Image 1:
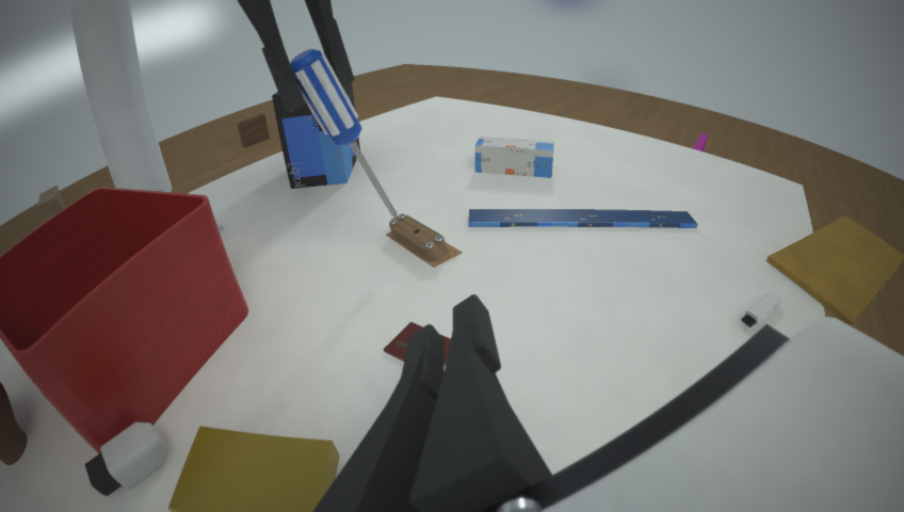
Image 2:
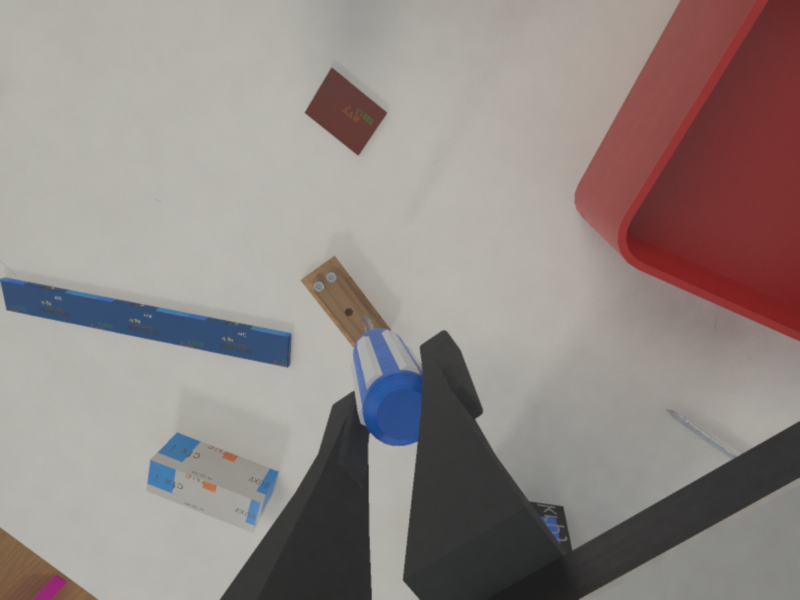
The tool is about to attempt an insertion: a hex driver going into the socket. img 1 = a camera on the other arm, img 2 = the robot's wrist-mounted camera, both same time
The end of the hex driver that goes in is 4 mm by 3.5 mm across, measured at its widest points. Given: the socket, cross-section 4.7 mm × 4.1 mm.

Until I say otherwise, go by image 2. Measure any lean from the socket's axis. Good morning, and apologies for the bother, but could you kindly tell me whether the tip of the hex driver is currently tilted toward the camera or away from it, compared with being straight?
Away

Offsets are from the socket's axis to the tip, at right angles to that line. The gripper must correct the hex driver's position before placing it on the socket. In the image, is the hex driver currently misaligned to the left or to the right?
To the right

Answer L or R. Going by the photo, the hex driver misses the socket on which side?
R

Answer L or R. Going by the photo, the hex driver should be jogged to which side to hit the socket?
L

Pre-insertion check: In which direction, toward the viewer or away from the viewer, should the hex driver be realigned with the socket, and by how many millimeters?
Away from the viewer, 5 mm

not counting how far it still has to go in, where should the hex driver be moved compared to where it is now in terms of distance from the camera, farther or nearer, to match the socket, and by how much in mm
farther, 5 mm

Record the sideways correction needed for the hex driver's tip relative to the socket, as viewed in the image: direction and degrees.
Right, 6.1°
